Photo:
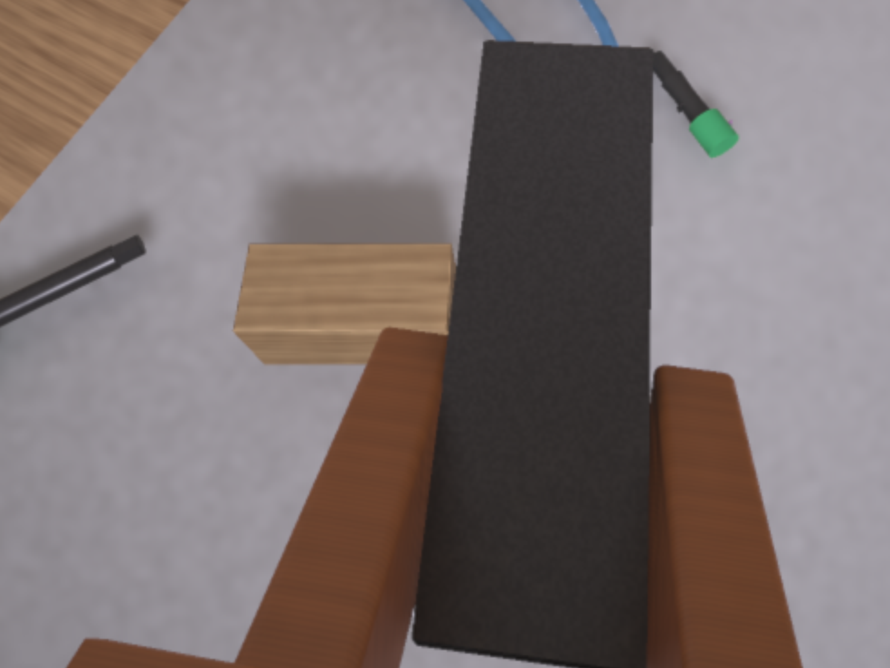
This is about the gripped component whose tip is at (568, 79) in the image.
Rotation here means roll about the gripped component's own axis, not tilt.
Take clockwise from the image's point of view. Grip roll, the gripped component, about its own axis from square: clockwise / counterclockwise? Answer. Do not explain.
counterclockwise
